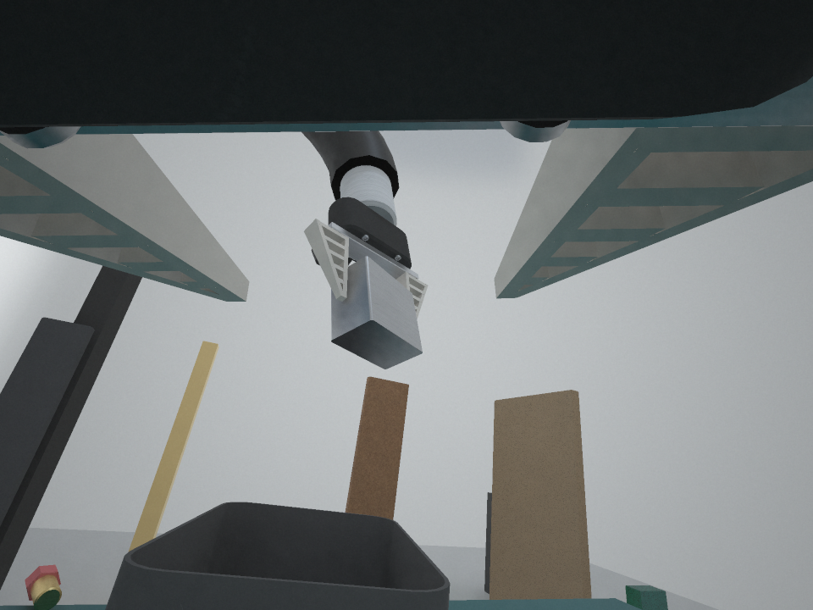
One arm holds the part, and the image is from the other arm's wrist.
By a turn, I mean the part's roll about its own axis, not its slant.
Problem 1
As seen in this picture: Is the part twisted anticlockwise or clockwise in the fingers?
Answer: clockwise
